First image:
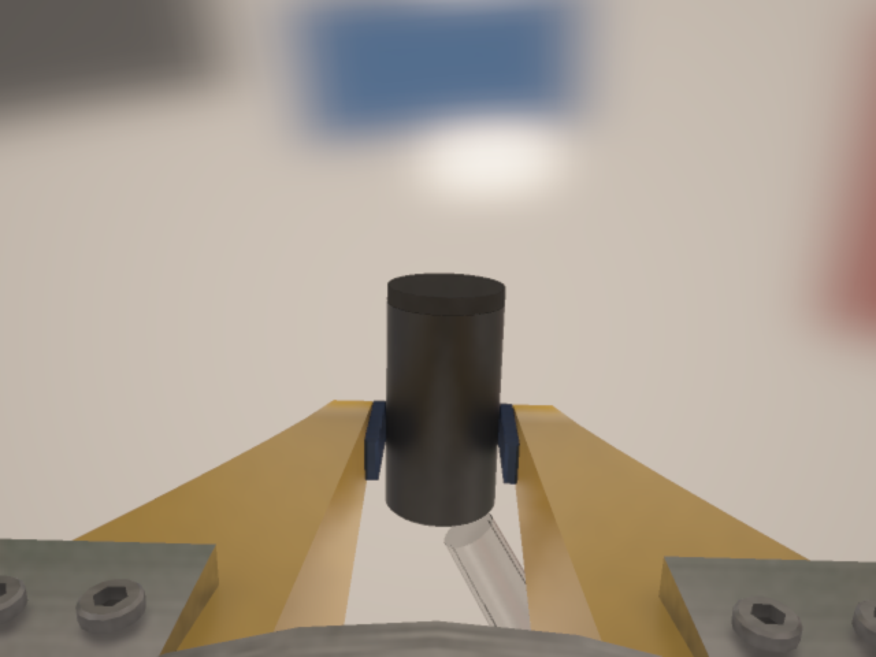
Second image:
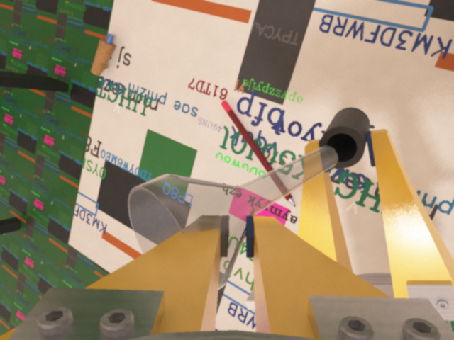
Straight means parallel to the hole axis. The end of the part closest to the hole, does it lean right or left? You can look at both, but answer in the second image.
It leans right.
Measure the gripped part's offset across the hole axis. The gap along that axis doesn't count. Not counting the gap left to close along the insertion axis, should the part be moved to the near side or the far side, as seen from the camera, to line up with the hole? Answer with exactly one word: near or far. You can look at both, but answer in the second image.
near
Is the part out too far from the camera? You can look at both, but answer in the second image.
Yes
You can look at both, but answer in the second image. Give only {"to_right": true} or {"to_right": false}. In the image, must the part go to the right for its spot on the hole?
{"to_right": true}
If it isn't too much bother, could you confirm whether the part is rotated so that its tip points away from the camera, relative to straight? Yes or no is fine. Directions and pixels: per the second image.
No
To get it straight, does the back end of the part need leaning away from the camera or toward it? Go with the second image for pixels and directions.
Toward the camera
